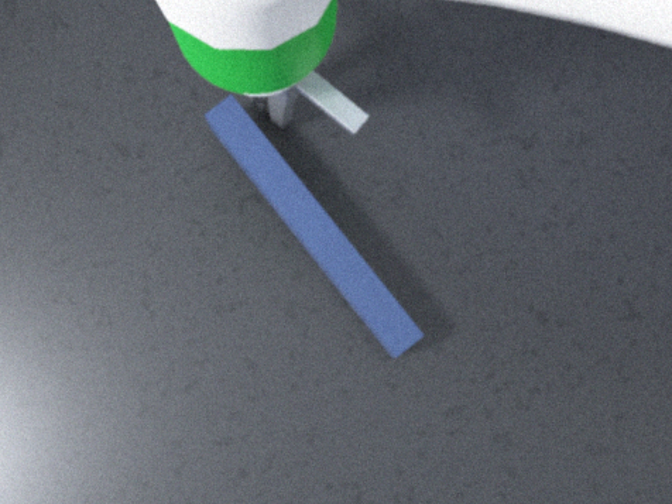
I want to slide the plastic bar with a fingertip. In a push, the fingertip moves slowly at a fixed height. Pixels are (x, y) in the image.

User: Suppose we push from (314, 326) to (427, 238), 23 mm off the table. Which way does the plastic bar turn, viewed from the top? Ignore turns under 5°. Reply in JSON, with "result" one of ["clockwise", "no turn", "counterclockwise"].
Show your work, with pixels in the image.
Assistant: In the image, it goes mostly right.
The center of mass is at (313, 228).
The push's line passes below the center of mass.
Pushing right, below the center of mass, turns it counterclockwise.
Answer: {"result": "counterclockwise"}
